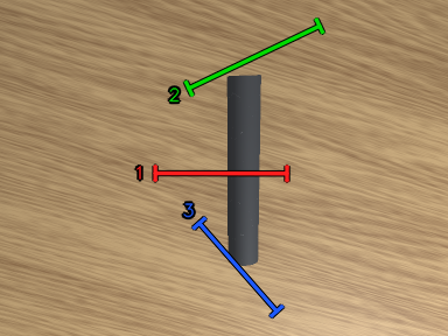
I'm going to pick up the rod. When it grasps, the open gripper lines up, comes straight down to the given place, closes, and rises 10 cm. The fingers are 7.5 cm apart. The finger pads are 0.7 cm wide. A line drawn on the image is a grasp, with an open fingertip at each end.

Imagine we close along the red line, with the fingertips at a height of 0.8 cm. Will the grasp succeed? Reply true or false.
true
